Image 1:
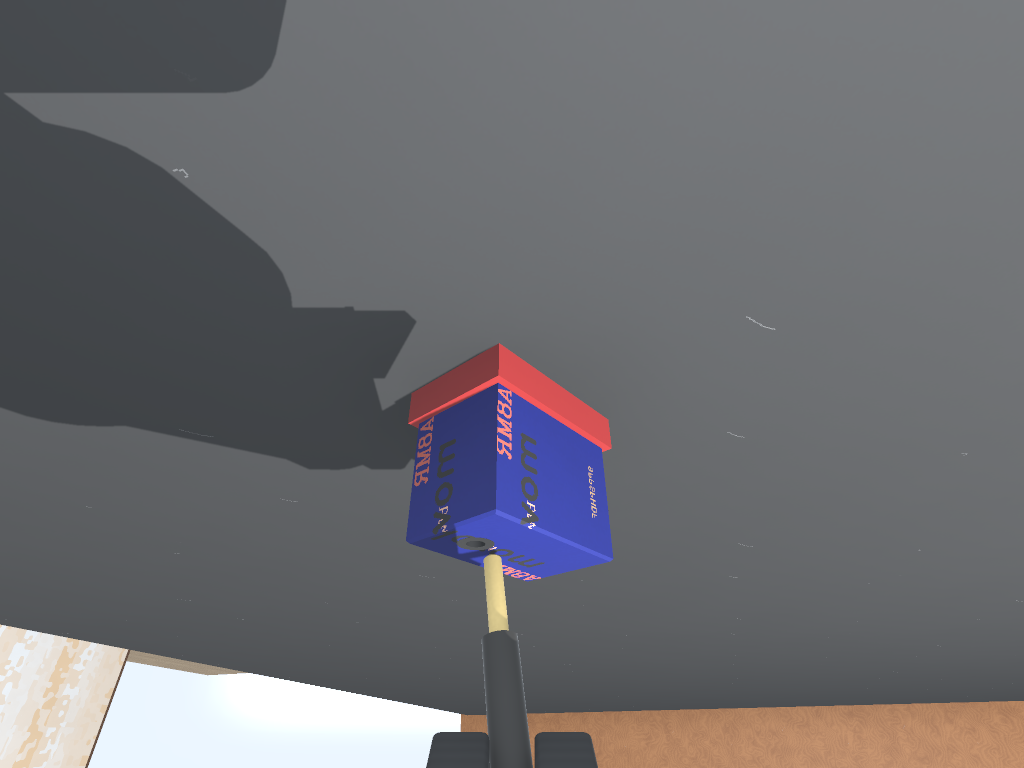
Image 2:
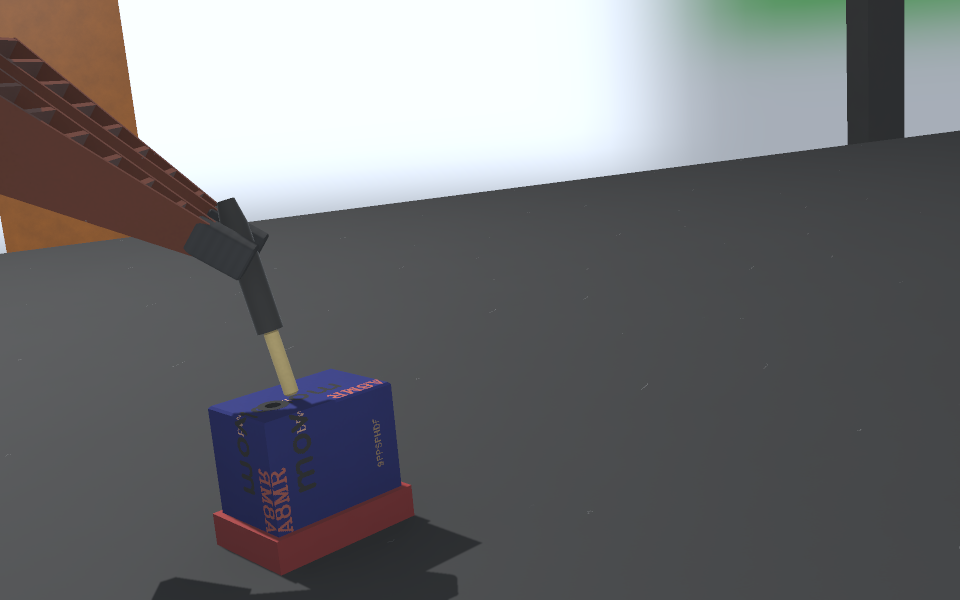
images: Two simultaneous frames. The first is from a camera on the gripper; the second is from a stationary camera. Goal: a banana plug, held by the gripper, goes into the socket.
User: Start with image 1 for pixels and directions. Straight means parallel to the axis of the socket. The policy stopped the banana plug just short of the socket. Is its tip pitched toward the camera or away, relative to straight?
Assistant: Its tip is pitched away from the camera.
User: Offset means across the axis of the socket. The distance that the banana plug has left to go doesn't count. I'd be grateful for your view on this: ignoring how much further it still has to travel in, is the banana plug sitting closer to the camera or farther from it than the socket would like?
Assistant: farther
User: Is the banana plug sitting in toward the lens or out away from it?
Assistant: out
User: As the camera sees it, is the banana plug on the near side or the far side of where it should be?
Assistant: the far side
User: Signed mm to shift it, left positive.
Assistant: 4 mm
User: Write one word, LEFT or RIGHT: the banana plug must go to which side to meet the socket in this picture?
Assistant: LEFT
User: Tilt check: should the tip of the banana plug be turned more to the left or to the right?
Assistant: right
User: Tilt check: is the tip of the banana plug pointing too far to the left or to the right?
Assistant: left
